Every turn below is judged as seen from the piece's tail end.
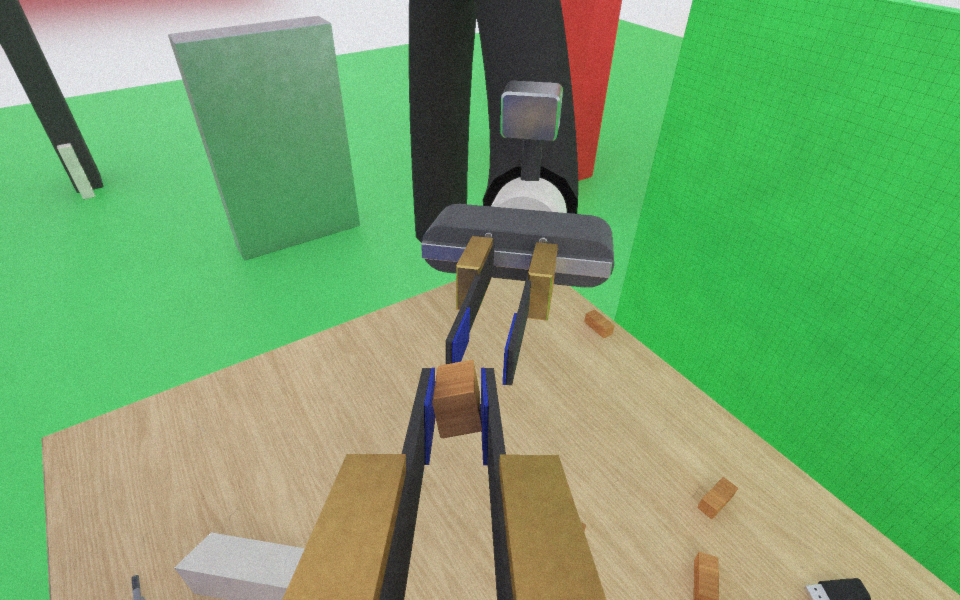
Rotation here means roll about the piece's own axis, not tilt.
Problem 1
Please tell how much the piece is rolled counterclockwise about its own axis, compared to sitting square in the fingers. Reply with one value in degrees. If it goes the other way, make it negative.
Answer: 11
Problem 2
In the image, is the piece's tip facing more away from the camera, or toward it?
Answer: away
